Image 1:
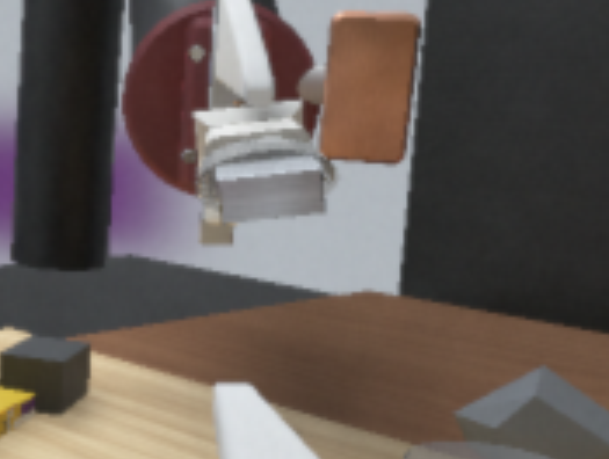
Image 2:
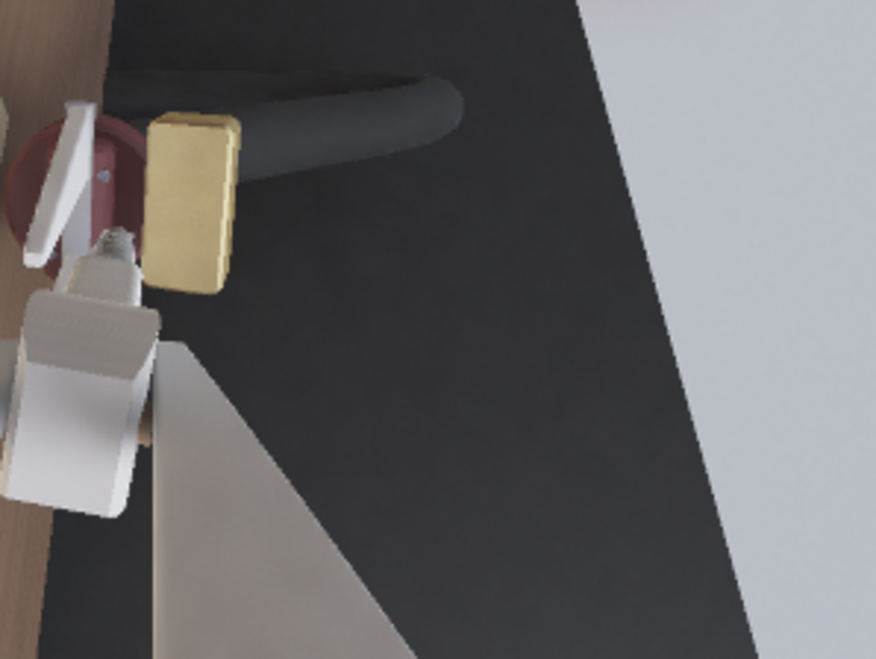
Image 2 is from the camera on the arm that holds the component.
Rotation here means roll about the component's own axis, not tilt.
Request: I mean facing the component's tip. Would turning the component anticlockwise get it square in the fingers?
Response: No
